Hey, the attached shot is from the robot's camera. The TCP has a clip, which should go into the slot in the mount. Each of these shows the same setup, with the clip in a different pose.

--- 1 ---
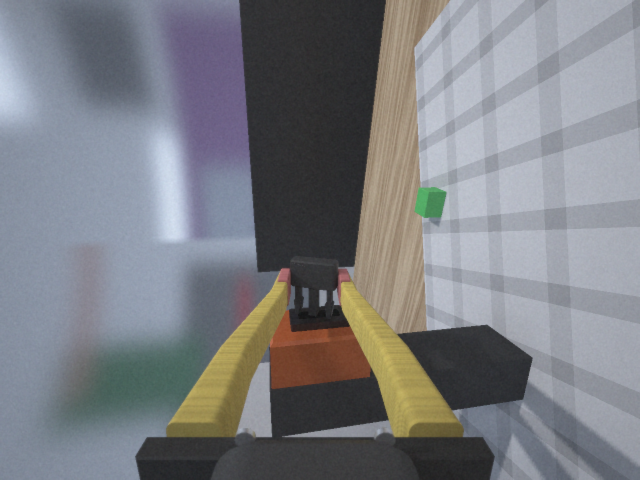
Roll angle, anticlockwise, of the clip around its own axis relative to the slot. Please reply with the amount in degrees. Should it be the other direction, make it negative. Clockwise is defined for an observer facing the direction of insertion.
-26
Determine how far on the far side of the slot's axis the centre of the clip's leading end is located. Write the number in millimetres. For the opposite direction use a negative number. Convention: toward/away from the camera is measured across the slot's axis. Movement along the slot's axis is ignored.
-0.5
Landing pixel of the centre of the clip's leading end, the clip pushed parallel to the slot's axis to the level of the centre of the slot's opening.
(314, 314)
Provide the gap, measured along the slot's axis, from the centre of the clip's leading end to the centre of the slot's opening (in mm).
0.8

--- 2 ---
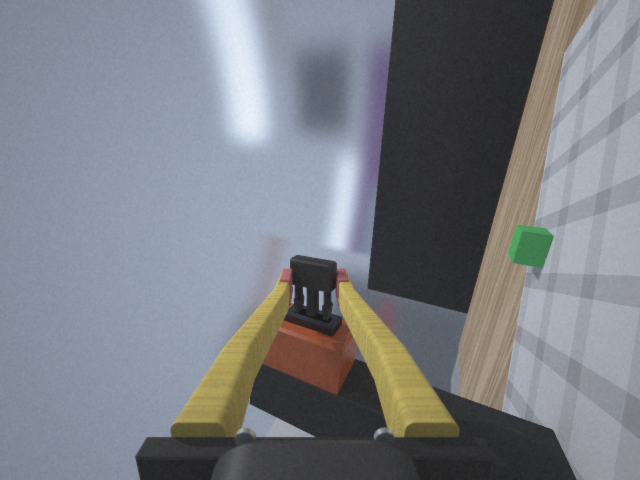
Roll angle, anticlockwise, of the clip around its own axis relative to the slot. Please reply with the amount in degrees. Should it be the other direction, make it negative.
-3
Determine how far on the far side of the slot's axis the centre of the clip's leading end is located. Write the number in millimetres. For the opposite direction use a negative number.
-11.1
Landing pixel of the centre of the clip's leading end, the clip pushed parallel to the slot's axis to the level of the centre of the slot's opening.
(311, 322)
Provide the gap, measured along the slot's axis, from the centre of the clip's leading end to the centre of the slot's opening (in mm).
7.1

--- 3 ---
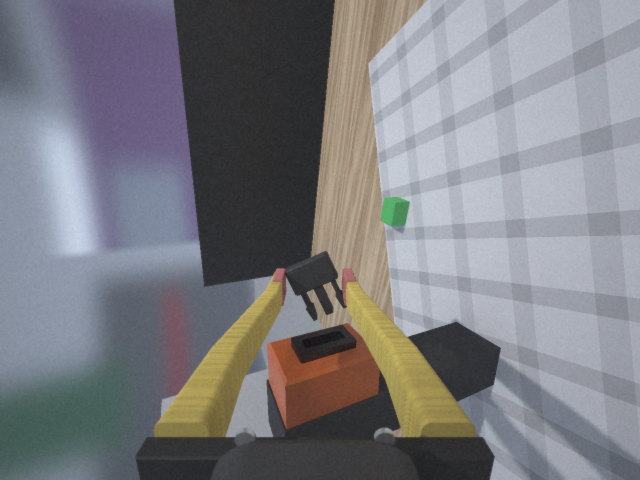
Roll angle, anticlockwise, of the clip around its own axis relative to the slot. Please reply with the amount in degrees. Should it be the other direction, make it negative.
-25
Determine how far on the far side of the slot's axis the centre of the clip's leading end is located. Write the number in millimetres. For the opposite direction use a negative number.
7.1
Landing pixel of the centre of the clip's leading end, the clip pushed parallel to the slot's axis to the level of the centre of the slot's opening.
(329, 333)
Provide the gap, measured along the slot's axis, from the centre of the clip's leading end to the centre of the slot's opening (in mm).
16.5

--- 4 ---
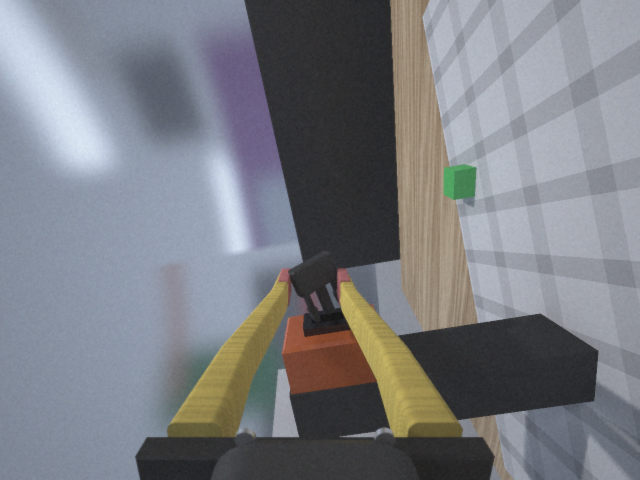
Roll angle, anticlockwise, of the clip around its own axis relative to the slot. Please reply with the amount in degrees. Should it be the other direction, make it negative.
29
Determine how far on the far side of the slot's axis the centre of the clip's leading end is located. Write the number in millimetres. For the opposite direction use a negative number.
2.8
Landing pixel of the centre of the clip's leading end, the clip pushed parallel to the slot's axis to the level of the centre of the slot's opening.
(330, 314)
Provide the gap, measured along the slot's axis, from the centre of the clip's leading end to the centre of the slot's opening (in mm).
2.6

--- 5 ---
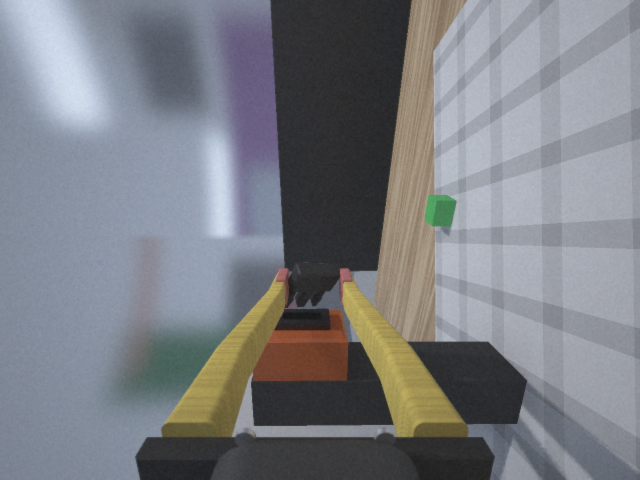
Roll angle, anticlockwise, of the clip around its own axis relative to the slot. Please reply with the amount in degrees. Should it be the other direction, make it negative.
22
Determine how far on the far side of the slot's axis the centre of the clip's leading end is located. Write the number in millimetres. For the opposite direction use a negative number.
-0.8
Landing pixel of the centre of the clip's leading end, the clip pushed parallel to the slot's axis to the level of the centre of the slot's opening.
(299, 316)
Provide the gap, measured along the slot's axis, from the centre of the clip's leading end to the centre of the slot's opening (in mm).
11.4

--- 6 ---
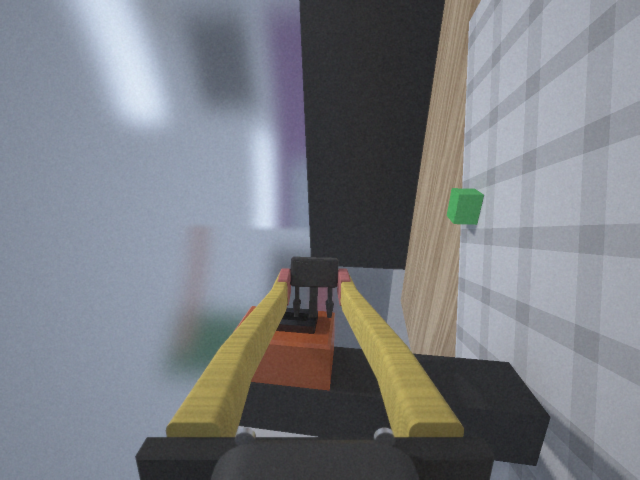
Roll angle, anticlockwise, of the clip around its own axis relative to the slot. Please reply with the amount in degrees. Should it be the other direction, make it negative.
8
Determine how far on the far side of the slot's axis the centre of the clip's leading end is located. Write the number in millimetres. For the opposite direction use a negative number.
-3.5
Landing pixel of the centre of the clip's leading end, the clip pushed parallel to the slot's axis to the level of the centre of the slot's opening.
(312, 317)
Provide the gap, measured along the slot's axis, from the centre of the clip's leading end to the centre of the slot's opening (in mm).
1.6

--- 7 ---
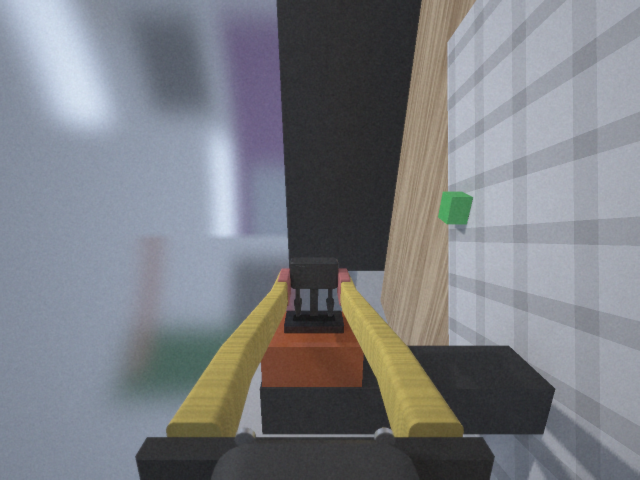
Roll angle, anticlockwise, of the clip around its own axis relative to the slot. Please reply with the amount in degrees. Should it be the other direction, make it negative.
0
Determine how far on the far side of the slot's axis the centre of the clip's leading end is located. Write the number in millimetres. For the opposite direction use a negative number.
0.0
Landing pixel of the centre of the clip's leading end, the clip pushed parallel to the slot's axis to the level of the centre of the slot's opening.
(314, 317)
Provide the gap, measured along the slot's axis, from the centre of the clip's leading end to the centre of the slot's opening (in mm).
3.6

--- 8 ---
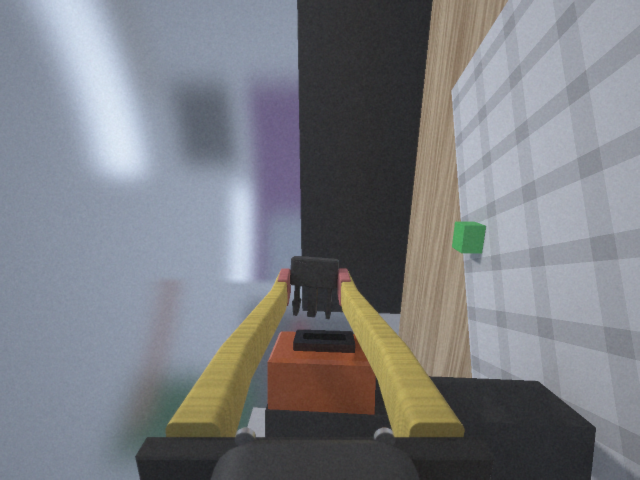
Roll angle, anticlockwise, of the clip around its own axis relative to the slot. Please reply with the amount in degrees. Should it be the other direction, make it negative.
-5
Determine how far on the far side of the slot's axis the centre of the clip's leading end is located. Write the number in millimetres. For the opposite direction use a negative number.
1.2
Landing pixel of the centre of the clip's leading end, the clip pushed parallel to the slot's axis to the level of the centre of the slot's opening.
(311, 335)
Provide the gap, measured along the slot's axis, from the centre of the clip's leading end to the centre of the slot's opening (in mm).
14.3
